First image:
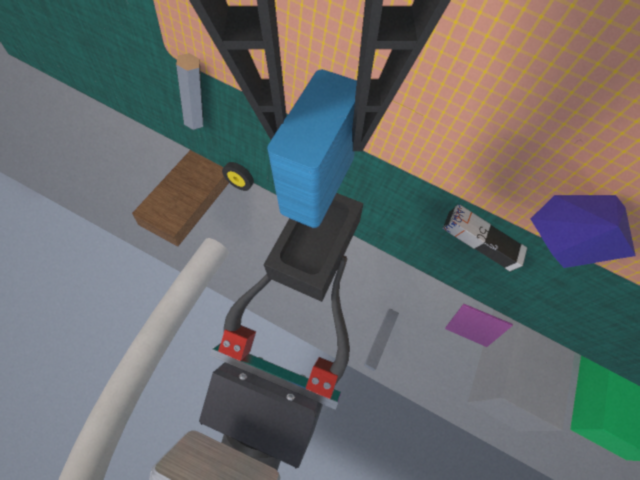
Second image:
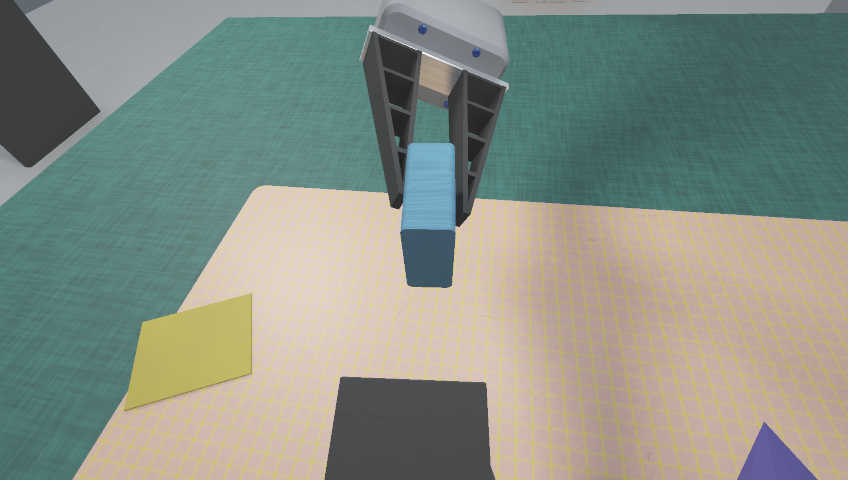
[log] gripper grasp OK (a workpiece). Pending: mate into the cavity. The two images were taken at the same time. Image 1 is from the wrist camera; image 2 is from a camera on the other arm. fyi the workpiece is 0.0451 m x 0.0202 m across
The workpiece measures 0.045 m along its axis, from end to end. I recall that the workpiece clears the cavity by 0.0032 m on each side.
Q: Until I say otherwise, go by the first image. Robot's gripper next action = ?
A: It's lined up and straight, so push it straight in.
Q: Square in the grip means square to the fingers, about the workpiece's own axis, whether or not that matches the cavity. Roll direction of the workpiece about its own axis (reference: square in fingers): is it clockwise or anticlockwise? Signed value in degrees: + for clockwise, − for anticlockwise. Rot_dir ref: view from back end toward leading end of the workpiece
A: 25
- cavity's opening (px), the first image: (315, 232)
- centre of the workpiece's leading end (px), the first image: (318, 183)
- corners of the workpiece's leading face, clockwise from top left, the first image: (318, 141), (355, 155), (317, 229), (277, 213)
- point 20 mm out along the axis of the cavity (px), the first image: (315, 216)
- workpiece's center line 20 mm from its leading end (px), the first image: (317, 157)
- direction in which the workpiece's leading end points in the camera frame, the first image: [0.00, 0.43, 0.91]
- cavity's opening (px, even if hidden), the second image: (417, 404)
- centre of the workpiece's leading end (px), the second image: (428, 261)
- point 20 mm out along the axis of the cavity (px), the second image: (420, 344)
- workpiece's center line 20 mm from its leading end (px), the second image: (430, 222)
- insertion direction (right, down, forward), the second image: [-0.05, 0.83, -0.56]
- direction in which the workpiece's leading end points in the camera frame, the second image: [-0.05, 0.83, -0.56]
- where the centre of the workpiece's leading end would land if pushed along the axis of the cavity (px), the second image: (423, 404)
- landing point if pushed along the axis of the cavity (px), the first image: (318, 233)
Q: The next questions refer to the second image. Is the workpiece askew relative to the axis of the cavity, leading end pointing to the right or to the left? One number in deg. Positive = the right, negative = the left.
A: 0
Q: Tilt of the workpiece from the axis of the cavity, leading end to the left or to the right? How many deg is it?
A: 0 degrees
